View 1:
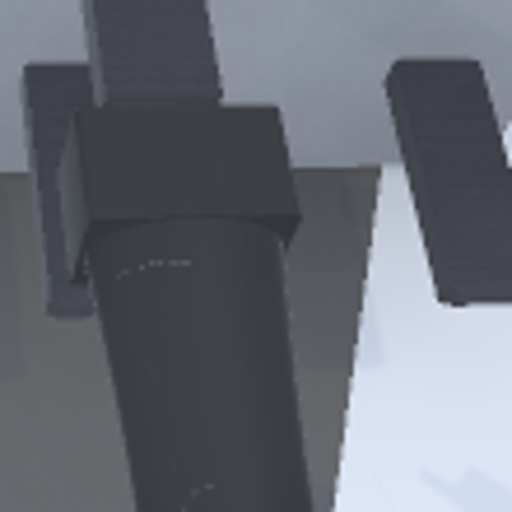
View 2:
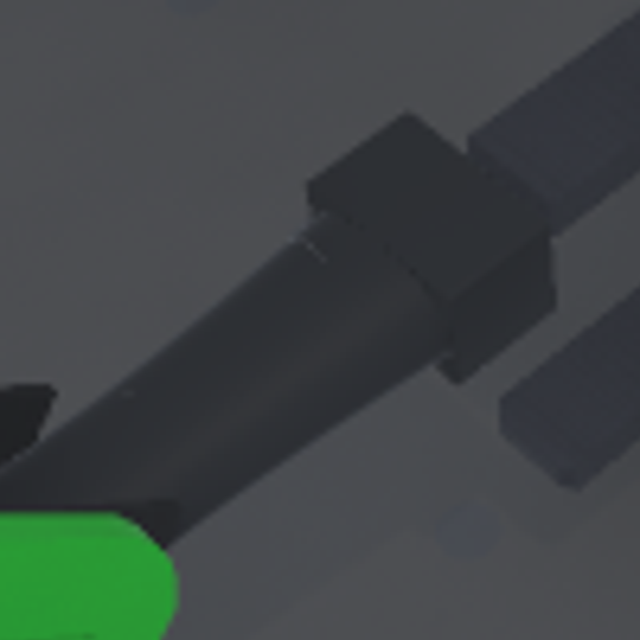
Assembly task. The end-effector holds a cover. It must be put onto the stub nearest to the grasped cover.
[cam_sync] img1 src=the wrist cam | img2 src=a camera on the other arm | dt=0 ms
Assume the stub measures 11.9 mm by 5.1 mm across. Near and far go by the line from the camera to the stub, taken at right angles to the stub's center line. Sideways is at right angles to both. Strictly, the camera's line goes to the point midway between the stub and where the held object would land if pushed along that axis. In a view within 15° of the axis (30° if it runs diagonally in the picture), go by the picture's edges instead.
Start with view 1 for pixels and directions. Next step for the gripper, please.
It's lined up and straight, so push it straight on.

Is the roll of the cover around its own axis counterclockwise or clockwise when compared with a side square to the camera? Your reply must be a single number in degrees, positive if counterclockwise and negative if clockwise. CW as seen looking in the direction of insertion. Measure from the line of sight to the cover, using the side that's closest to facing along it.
-15

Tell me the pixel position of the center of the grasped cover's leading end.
(165, 140)

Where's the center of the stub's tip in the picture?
(161, 120)

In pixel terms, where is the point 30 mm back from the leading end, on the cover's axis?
(211, 426)

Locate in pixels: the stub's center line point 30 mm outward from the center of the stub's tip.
(206, 401)

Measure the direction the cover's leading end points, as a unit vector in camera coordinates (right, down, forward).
[-0.08, -0.83, 0.55]

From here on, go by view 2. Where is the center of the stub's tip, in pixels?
(501, 194)

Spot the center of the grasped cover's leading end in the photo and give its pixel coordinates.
(482, 208)

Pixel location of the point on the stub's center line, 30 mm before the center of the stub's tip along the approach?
(252, 381)

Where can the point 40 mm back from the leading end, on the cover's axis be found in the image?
(140, 466)

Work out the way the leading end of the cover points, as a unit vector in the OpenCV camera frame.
[0.70, -0.52, 0.49]

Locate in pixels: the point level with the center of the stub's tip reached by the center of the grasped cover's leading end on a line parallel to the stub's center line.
(501, 194)

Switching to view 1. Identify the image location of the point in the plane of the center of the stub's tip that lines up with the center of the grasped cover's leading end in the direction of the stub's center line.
(162, 119)
